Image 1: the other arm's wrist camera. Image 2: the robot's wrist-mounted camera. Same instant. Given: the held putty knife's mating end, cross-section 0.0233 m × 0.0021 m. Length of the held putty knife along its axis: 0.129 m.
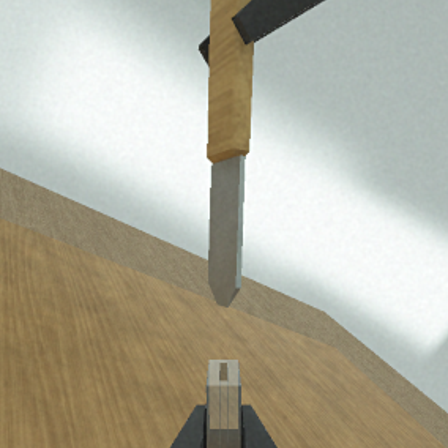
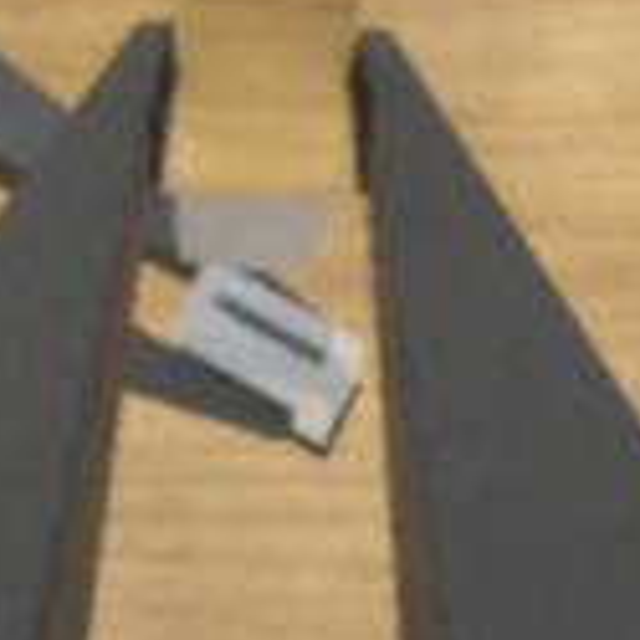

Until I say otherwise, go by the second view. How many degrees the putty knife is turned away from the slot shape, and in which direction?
27° counterclockwise

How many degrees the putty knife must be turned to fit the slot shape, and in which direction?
27° clockwise

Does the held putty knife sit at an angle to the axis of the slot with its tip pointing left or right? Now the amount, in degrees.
1 degree left

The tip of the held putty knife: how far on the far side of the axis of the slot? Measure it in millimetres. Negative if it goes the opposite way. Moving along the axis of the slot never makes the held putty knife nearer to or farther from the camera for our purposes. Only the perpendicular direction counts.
2.8

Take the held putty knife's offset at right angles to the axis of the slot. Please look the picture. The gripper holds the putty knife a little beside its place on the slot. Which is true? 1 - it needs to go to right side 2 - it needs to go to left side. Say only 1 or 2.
1

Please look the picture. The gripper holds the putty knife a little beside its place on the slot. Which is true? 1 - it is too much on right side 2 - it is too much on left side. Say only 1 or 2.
2

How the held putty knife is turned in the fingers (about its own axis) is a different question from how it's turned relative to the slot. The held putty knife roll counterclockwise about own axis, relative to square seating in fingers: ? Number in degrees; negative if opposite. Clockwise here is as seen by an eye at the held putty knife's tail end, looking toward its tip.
0

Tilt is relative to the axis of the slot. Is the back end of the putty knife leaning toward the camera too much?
Yes

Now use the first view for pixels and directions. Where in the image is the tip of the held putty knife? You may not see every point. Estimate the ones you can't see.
[222, 305]

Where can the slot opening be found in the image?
[223, 371]

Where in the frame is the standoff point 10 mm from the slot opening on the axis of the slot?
[223, 346]

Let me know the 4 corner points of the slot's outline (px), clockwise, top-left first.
[219, 362], [227, 362], [227, 381], [219, 381]

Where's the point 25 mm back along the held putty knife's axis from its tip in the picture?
[224, 238]

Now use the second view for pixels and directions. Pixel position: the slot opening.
[269, 329]

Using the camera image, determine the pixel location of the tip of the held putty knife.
[244, 266]

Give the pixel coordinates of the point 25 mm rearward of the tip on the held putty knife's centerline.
[248, 224]

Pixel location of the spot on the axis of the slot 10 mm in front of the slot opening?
[270, 314]

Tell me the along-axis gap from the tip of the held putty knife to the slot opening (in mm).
27.4

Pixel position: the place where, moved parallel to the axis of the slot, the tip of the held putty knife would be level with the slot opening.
[243, 312]

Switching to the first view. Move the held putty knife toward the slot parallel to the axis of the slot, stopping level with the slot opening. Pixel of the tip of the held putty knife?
[222, 375]

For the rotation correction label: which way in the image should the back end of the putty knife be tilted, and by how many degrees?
Left, 2°
